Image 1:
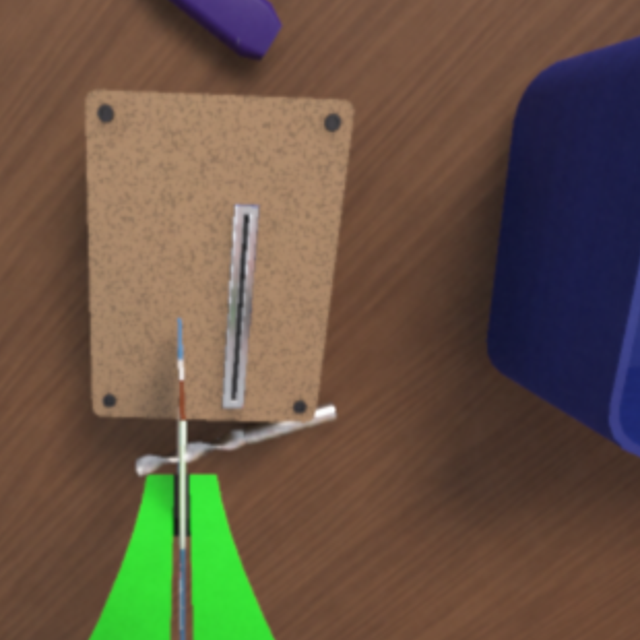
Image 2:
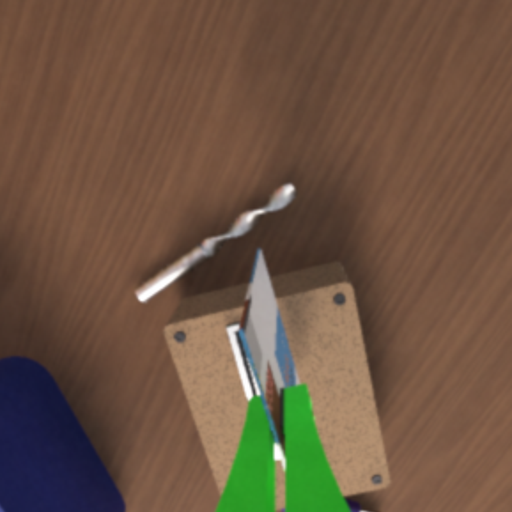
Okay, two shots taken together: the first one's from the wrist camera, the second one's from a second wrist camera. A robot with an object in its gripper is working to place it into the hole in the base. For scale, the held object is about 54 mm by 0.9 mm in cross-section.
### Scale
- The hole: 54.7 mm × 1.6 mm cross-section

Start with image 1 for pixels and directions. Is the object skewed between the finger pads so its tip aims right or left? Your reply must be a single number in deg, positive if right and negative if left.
-1
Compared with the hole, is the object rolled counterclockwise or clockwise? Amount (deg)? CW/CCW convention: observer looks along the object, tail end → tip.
2° counterclockwise
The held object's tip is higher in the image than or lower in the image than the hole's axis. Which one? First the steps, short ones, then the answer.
Tip at [179, 405], hole at [240, 313]
Gap along the axis ≈ 3.0 mm
Pushed straight in, it lands at [179, 402]
Its miss has a component of 88.4 px down in the image
Scale that way ≈ 3.2 px/mm
Offset = 88.4 / 3.2 = 27.6 mm
Answer: lower
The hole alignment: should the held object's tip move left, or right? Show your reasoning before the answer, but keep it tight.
Tip at [179, 405], hole at [240, 313]
Gap along the axis ≈ 3.0 mm
Pushed straight in, it lands at [179, 402]
Its miss has a component of 58.8 px left
Scale that way ≈ 3.26 px/mm
Offset = 58.8 / 3.26 = 18.0 mm
Answer: right
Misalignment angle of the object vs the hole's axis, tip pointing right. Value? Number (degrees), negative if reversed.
-1
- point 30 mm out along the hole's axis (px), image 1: [249, 336]
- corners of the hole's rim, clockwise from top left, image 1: [243, 217], [249, 217], [236, 399], [231, 399]
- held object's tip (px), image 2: [280, 321]
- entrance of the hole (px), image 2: [255, 396]
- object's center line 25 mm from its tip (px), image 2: [280, 345]
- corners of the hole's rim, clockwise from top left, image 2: [234, 334], [238, 333], [273, 453], [270, 454]
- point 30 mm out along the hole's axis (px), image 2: [251, 434]
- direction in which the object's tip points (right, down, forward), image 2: [0.01, -0.42, 0.91]
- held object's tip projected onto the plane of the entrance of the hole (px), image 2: [280, 318]
